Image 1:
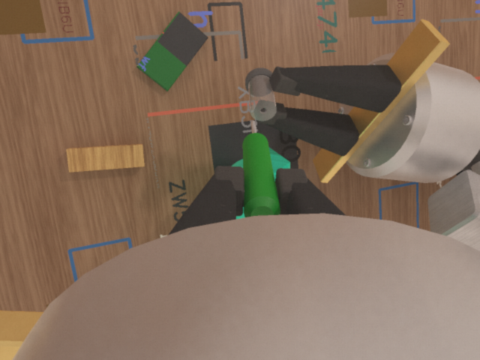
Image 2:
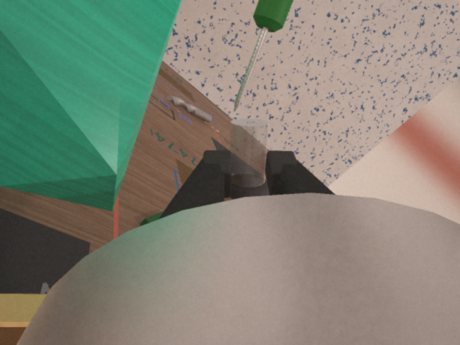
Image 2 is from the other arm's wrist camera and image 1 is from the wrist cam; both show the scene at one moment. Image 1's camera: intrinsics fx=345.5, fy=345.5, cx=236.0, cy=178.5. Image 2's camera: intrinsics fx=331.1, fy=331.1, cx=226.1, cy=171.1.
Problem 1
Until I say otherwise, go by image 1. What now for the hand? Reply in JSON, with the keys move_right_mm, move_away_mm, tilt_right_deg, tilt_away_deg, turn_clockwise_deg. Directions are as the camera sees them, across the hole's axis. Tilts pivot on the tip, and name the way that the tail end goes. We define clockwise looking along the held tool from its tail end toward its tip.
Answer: {"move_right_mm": 5.4, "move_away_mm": -3.1, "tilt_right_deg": -1, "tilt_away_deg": 21, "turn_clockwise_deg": 0}
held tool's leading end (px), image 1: (253,120)
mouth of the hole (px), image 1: (263,110)
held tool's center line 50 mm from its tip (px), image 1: (257,165)
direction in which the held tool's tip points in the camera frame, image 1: [0.01, -0.47, 0.88]
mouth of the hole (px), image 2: (249,122)
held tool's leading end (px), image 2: (234,111)
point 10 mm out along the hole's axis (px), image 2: (251,91)
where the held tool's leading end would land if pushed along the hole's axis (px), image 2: (234,119)
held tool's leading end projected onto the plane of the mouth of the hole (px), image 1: (252,116)
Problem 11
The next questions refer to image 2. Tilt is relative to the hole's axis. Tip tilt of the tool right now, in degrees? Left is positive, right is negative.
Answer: +18.6°
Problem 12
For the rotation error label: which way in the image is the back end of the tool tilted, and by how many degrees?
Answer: Right, 18.6°
